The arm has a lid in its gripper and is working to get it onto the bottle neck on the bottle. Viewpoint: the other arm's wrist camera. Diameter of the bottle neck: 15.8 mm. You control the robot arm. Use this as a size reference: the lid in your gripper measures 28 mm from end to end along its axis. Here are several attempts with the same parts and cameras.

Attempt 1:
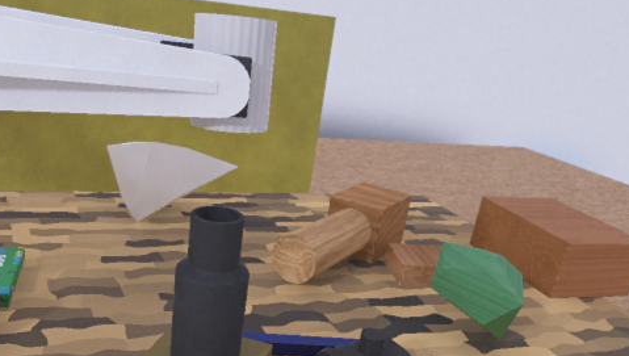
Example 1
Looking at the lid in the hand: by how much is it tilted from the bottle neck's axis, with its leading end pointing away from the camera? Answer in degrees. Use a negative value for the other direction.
-4
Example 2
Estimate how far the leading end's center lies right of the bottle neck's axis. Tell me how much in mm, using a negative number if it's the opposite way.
0.8

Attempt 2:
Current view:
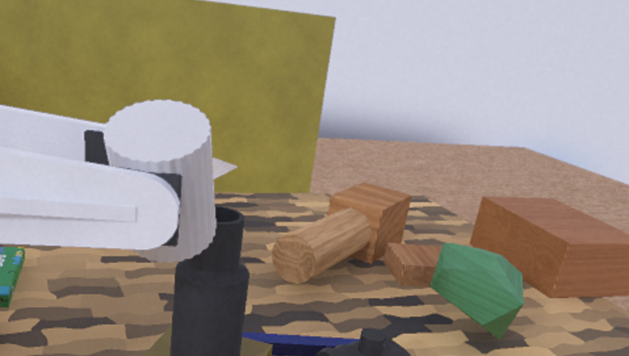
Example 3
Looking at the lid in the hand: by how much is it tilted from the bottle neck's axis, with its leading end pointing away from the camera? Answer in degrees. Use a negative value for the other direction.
24
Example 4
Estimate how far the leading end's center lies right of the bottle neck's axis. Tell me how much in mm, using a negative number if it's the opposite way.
-11.9
